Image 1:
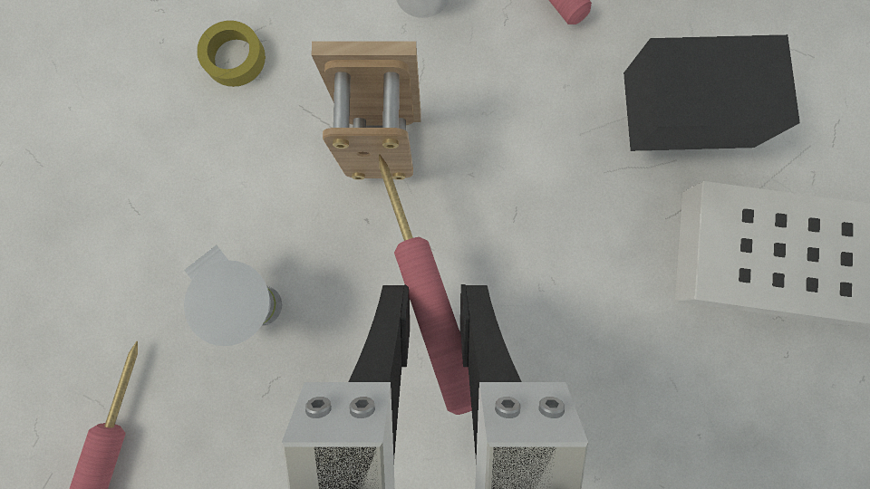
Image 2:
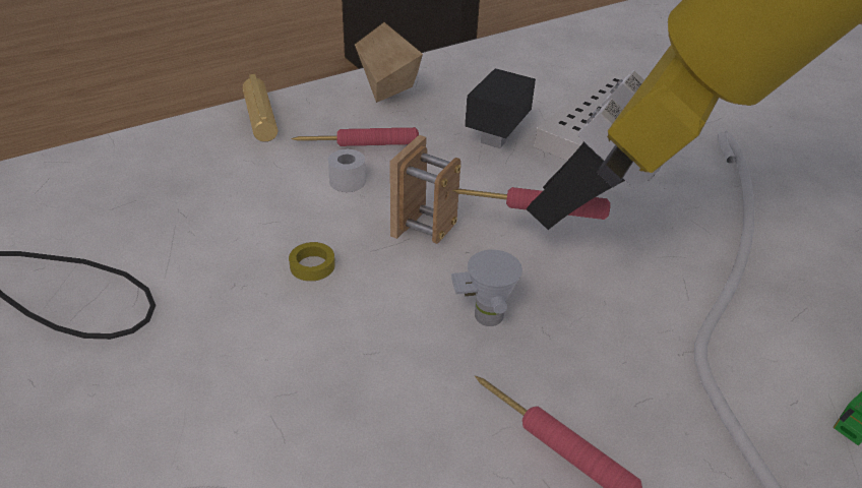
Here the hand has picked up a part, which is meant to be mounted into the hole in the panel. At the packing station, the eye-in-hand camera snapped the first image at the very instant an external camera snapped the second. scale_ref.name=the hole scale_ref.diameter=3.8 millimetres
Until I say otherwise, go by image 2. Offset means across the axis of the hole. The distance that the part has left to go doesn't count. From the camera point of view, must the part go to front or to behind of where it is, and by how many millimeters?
To front, 4 mm
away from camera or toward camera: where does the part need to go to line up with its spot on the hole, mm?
toward camera, 4 mm
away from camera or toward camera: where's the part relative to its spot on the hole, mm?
away from camera, 4 mm
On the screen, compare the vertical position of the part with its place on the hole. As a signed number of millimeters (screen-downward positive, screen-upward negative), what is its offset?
-4 mm
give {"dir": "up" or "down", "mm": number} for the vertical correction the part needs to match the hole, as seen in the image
{"dir": "down", "mm": 4}
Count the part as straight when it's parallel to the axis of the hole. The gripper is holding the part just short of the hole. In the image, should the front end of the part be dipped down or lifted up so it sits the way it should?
up
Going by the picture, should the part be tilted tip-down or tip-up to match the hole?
tip-up
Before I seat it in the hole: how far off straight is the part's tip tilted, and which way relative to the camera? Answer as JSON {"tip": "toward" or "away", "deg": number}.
{"tip": "toward", "deg": 15}
